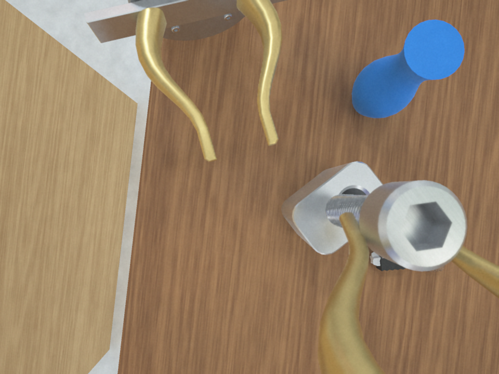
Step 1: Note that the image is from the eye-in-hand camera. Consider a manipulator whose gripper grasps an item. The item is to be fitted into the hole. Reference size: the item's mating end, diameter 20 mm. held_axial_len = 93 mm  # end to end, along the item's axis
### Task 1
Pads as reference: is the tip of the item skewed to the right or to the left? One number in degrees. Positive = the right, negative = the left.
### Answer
-2
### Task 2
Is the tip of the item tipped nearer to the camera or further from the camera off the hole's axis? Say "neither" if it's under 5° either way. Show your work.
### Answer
If it were straight, the item would be seen about 16° from end-on
It's seen about 18° from end-on
Its tail end leans 18 - 16 = 2° further from the camera, so its tip points nearer to the camera
=> neither
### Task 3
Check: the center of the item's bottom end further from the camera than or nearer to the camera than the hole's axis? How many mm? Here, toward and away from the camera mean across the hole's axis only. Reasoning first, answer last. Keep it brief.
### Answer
Tip at [340, 210], hole at [354, 203]
Gap along the axis ≈ 21.6 mm
Pushed straight in, it lands at [331, 208]
Its miss has a component of 21.7 px nearer to the camera
Scale that way ≈ 1.48 px/mm
Offset = 21.7 / 1.48 = 14.7 mm
=> nearer, 14.7 mm
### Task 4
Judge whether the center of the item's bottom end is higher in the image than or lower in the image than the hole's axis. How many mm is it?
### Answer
lower, 5.8 mm
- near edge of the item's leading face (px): [326, 207]
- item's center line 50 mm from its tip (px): [374, 216]
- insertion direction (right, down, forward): [0.00, 0.01, 1.00]
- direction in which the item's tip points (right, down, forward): [-0.04, 0.01, 1.00]
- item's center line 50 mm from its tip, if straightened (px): [370, 216]
